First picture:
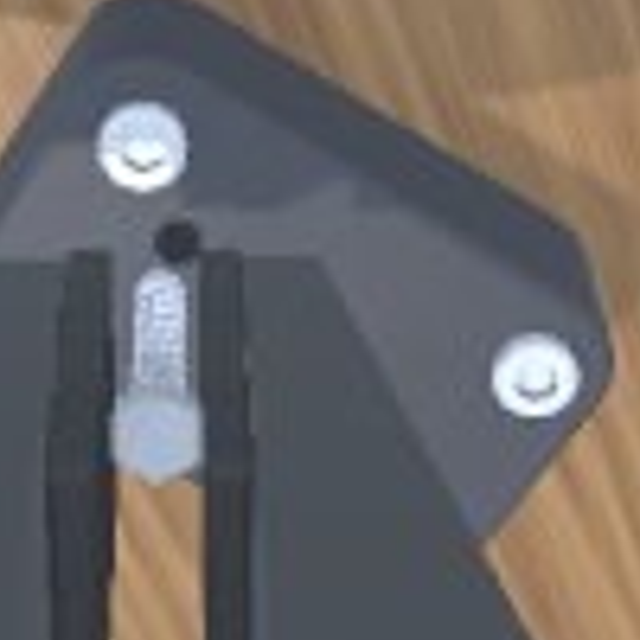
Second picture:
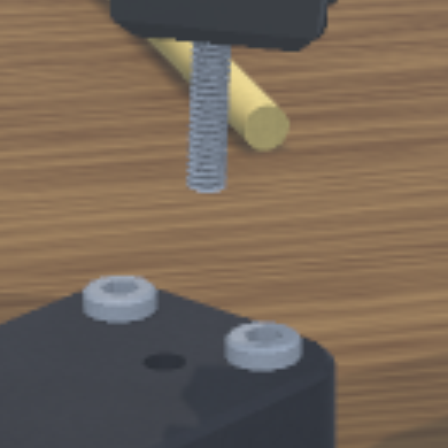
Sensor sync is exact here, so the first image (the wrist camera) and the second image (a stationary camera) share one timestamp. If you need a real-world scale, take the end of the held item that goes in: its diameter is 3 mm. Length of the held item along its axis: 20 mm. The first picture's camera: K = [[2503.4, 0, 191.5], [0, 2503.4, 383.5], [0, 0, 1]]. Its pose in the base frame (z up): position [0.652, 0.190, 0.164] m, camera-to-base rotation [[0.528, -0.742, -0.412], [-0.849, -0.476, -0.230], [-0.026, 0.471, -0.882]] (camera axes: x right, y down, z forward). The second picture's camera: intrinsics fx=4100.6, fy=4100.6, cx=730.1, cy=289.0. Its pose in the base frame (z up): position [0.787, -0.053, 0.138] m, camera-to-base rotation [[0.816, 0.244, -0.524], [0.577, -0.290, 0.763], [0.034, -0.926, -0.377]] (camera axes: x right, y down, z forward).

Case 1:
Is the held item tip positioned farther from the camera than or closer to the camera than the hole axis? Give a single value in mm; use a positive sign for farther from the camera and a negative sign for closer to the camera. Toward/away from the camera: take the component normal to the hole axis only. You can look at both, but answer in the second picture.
0.0
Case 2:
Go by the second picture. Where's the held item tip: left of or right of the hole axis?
right
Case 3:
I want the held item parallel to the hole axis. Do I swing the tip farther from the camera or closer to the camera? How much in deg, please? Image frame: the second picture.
2° closer
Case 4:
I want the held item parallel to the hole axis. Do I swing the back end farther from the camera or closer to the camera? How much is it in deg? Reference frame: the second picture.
2° farther
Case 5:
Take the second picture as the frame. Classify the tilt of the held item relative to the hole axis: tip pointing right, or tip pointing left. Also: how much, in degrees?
3° left
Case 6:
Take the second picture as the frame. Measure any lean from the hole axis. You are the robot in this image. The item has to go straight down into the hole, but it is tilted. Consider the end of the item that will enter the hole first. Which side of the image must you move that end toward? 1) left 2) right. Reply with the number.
2
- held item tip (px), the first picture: (159, 293)
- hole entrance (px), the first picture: (178, 243)
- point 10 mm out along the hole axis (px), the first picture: (173, 310)
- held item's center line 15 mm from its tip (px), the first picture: (157, 399)
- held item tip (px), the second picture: (206, 185)
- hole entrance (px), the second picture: (164, 362)
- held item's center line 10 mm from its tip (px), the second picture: (210, 60)
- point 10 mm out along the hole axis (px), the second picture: (162, 239)
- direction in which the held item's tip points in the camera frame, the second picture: [-0.09, 0.91, 0.41]
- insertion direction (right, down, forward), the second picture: [-0.03, 0.93, 0.38]
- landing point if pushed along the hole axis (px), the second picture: (208, 360)
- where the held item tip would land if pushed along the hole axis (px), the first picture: (168, 197)
